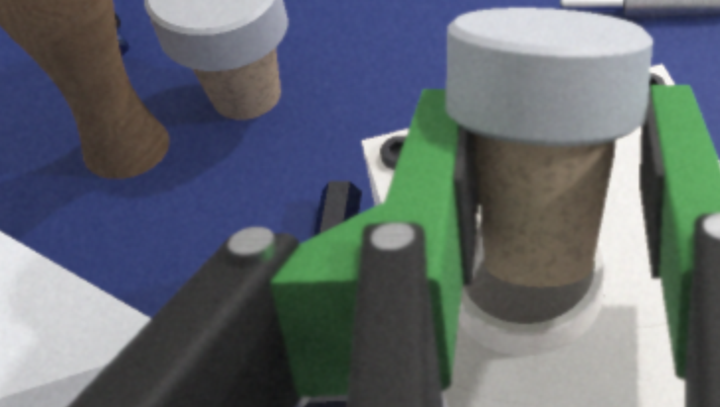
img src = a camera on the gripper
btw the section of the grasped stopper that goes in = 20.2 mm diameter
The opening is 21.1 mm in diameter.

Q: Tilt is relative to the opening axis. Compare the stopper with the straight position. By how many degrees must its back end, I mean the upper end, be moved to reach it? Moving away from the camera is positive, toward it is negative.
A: -32.7°
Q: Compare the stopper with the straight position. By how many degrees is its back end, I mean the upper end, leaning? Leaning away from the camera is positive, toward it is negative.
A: +32.7°
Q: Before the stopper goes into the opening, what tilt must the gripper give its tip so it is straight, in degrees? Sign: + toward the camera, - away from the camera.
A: -32.7°
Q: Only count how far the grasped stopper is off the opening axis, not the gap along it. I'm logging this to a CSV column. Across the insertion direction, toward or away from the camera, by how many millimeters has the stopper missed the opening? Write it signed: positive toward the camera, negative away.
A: 4
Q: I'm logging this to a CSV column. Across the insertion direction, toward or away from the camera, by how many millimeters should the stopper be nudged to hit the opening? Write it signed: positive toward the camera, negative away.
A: -4
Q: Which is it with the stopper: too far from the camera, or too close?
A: Too close to the camera, 4 mm.
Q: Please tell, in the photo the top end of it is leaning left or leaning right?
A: right
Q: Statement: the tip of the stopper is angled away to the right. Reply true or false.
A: false
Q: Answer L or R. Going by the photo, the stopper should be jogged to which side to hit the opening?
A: L
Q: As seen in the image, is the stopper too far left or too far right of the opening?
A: Too far right
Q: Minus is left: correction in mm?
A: -2 mm
